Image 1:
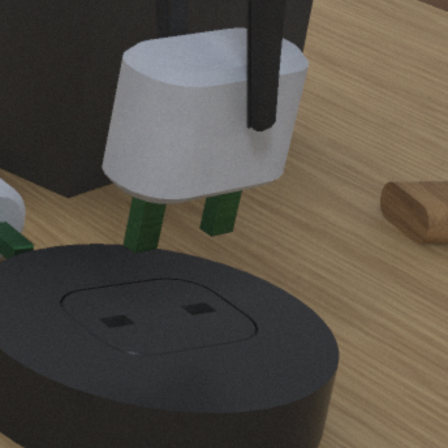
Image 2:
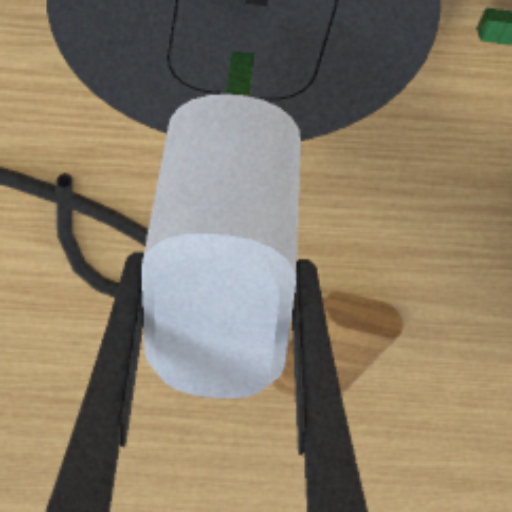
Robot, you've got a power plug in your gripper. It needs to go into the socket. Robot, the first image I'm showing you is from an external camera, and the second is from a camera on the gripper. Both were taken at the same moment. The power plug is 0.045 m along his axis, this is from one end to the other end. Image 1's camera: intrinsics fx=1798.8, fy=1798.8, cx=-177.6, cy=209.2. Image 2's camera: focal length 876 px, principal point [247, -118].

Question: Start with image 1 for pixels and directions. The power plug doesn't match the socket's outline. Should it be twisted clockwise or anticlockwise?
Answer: clockwise
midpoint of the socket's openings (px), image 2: [250, 31]
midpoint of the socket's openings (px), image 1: [158, 314]
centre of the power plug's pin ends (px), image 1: [178, 240]
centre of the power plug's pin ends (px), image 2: [239, 103]
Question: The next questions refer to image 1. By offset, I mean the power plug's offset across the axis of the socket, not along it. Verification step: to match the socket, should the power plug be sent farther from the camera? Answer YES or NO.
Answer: YES
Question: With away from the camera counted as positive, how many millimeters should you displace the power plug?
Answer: 0.8 mm
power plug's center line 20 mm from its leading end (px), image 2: [230, 192]
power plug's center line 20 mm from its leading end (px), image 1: [195, 156]
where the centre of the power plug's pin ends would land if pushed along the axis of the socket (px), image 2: [242, 32]
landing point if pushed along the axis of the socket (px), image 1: [164, 317]
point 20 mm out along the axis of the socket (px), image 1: [172, 233]
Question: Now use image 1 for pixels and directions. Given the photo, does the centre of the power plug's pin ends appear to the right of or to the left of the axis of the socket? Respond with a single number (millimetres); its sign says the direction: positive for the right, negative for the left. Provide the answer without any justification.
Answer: 1.4
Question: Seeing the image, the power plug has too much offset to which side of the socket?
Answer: The right
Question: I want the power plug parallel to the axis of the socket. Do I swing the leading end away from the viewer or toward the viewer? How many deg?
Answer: 3 degrees toward
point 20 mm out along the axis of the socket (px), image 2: [248, 106]
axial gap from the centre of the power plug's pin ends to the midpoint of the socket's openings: 18.9 mm
